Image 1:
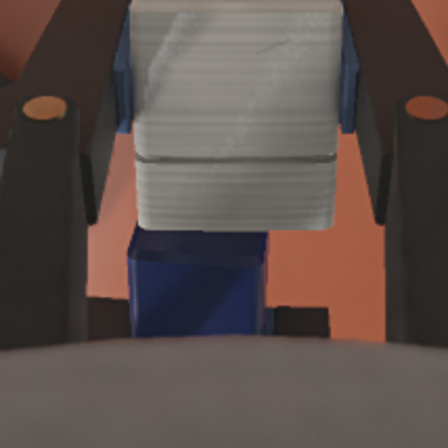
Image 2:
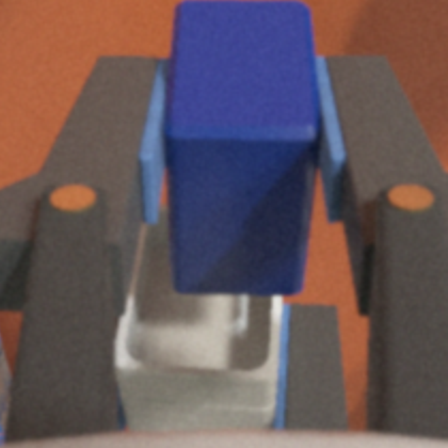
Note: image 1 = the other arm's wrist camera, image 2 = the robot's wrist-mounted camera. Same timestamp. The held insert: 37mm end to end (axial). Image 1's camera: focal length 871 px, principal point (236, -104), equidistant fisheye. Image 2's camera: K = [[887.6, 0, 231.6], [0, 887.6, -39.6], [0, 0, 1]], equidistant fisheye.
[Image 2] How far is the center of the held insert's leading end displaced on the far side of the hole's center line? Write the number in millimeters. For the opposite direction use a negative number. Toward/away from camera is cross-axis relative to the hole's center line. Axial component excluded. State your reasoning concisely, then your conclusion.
Image 2: leading end at (237, 227), hole at (204, 285)
Image 1: leading end at (204, 206), hole at (236, 170)
Let g be the gap along the axis, d the offset away from image 2's camera, and s the offset to the right in image 2
s ≈ 5.7 mm
In image 2 it looks 9.6 mm out along the axis: 0.57 g + 0.82 d - 0.03 s = 9.6
In image 1 it looks 6.0 mm out along the axis: 0.89 g - 0.46 d - 0.05 s = 6.0
Solving: g = 9.7 mm, d = 5.2 mm
Answer: 5.2

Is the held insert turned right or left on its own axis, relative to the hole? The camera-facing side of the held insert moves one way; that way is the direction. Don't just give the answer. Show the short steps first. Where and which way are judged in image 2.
Across its leading end, its midline runs from (182, 226) to (292, 227)
Matched to the hole, that would run from (183, 223) to (292, 230)
So it's rolled about 4° right
Answer: Right

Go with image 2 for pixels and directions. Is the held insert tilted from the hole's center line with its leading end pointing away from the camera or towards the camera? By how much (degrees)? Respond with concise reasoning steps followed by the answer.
If it were straight, the held insert would be seen about 39° from end-on
It's seen about 40° from end-on
Its rear end leans 40 - 39 = 1° away from the camera, so its leading end points towards the camera
Answer: 1 deg towards

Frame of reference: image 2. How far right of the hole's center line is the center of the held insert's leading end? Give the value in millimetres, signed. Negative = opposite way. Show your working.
Leading end at (237, 227), hole at (204, 285)
Gap along the axis ≈ 9.7 mm
Pushed straight in, it lands at (237, 261)
Its miss has a component of 33.0 px right
Scale that way ≈ 5.82 px/mm
Offset = 33.0 / 5.82 = 5.7 mm
Answer: 5.7
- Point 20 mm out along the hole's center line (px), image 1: (236, 278)
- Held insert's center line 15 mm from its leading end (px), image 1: (204, 280)
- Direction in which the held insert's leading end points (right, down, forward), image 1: [0.01, -0.98, -0.19]
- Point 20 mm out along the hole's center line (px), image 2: (202, 212)
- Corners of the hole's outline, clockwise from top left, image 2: (150, 208), (278, 216), (268, 372), (121, 360)
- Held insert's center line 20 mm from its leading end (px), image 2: (240, 143)
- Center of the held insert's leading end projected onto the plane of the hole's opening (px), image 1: (203, 153)
